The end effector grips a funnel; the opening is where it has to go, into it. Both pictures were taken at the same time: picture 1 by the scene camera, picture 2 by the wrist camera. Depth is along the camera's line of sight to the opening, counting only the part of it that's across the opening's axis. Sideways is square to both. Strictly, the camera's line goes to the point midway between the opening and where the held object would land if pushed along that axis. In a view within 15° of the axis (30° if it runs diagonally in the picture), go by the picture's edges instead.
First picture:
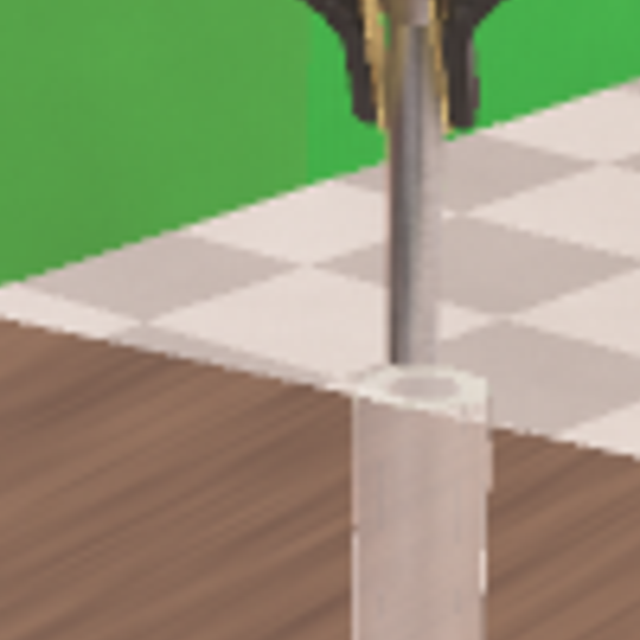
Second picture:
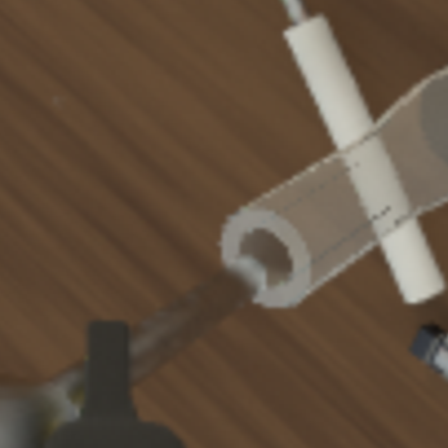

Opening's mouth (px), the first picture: (423, 387)
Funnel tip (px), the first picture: (412, 360)
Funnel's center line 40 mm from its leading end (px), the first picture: (416, 54)
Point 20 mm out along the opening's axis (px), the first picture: (427, 235)
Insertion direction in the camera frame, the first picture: [-0.01, 0.95, 0.30]
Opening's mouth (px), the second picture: (265, 258)
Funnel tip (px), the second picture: (250, 274)
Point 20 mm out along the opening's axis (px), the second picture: (186, 310)
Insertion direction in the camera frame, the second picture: [0.65, -0.32, 0.69]
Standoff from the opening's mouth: 3.3 mm
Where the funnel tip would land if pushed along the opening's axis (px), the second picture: (262, 266)
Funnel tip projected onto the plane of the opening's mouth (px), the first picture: (412, 386)
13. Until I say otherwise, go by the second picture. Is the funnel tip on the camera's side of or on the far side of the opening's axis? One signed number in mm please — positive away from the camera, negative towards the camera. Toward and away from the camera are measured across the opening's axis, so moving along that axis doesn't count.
1.3
